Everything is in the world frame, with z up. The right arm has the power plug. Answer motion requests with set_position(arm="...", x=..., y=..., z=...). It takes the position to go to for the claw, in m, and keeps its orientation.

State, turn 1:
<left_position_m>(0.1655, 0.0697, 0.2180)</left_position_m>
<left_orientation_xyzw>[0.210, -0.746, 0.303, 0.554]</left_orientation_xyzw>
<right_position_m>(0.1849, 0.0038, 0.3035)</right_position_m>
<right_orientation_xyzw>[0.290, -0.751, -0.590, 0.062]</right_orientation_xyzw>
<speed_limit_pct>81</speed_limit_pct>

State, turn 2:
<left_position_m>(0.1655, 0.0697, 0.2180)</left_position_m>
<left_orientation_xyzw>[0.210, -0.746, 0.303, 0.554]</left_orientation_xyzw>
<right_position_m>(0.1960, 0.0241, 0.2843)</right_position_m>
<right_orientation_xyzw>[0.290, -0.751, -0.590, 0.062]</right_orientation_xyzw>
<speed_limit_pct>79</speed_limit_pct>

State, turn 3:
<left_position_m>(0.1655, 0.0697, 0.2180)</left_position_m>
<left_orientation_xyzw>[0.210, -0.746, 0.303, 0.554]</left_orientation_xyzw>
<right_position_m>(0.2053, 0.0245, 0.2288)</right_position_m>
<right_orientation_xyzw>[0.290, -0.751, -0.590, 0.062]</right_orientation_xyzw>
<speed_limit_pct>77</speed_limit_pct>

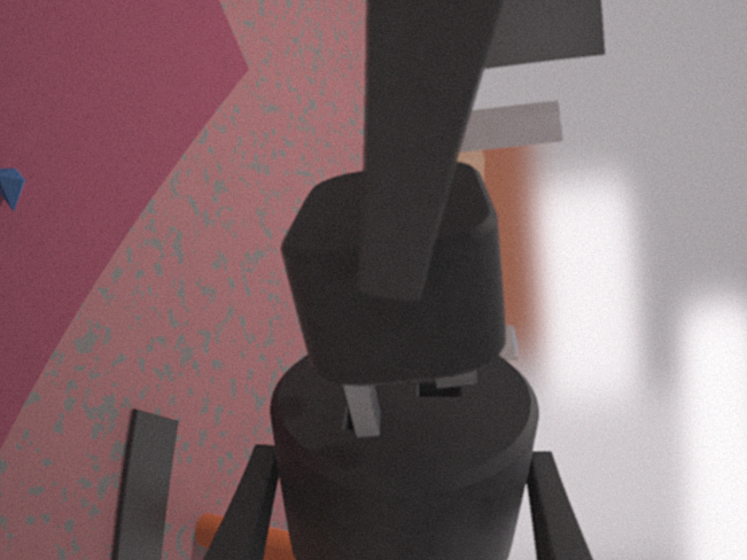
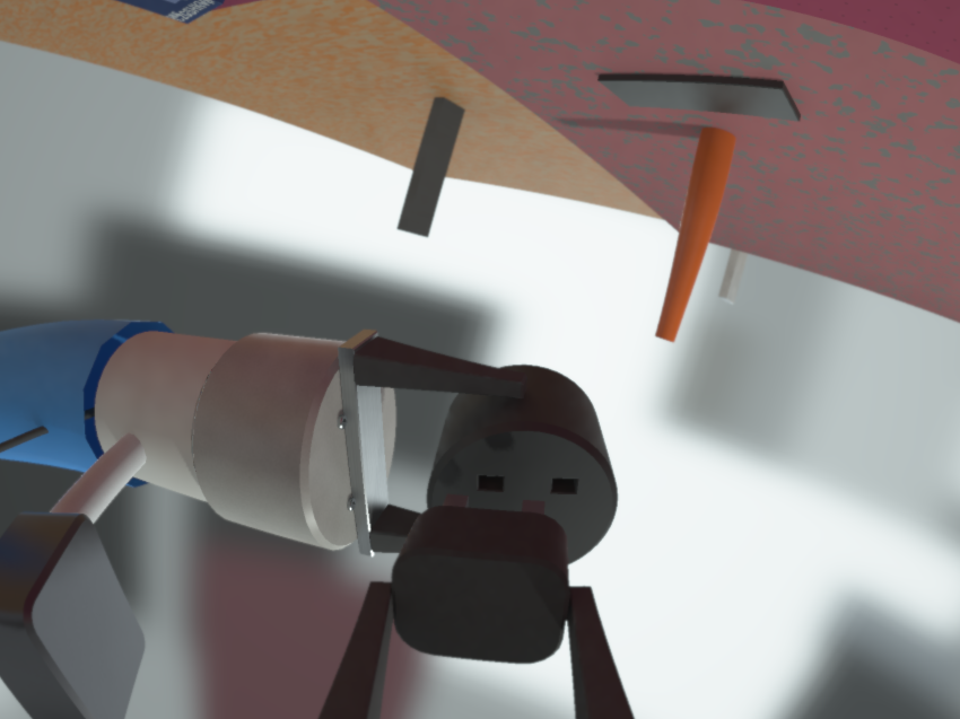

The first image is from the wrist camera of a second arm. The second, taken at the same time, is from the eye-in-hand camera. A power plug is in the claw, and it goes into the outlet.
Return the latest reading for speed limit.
77%
